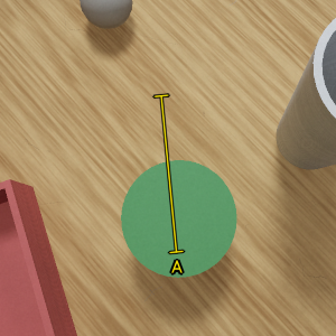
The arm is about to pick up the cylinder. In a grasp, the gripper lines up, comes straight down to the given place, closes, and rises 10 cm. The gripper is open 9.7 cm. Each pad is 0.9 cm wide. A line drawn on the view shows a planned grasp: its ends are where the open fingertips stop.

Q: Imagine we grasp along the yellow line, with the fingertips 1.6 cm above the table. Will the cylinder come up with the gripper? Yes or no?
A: No
